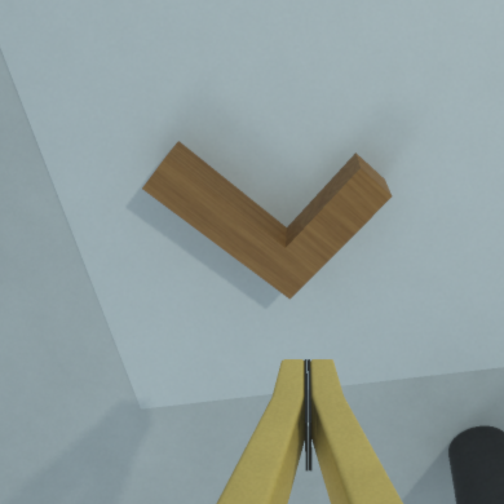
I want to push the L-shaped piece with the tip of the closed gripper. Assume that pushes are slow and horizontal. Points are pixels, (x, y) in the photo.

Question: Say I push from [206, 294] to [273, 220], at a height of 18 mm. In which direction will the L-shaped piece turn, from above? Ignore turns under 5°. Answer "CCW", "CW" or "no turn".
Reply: no turn
